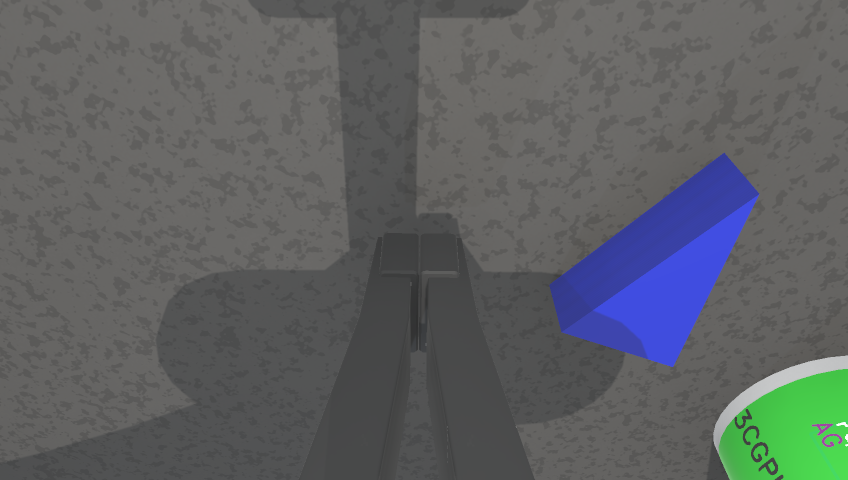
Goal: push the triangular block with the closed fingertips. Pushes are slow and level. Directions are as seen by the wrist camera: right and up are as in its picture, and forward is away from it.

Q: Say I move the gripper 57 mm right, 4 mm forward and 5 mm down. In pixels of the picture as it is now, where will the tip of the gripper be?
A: [642, 293]

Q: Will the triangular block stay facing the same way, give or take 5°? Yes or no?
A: No
